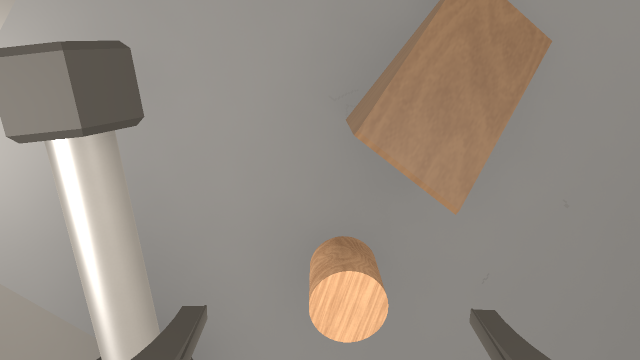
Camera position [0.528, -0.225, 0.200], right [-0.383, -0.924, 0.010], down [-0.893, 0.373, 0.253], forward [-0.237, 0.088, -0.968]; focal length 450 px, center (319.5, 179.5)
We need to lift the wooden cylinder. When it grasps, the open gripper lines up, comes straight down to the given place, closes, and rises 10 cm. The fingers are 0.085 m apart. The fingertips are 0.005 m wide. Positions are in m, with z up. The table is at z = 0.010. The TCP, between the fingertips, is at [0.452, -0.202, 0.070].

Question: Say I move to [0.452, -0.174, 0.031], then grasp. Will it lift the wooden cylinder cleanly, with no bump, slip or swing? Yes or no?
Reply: No
